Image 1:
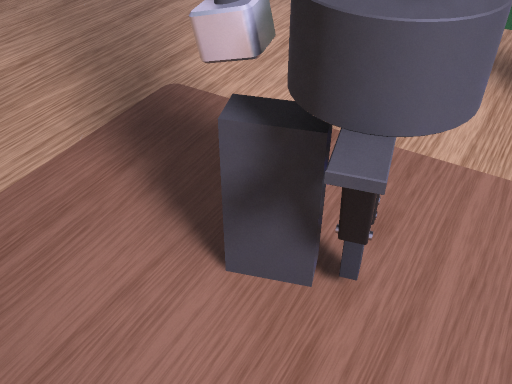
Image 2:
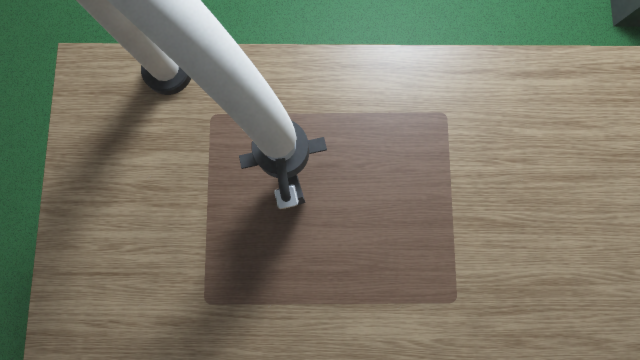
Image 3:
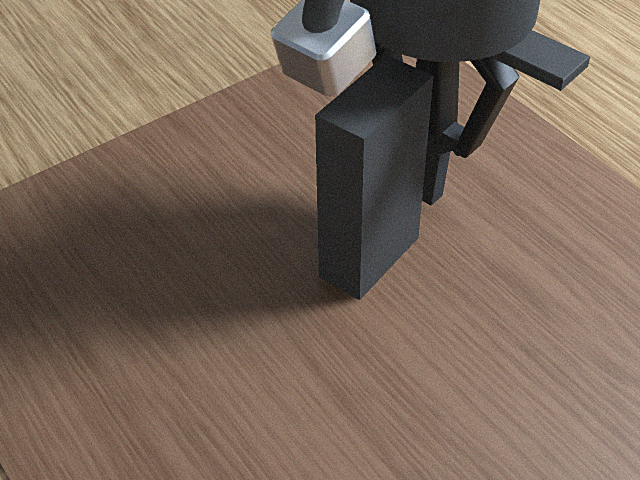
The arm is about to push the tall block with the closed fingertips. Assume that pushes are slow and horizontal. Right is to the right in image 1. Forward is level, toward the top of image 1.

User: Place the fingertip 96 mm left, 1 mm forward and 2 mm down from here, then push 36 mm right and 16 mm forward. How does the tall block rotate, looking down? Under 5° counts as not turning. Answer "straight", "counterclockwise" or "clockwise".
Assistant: clockwise
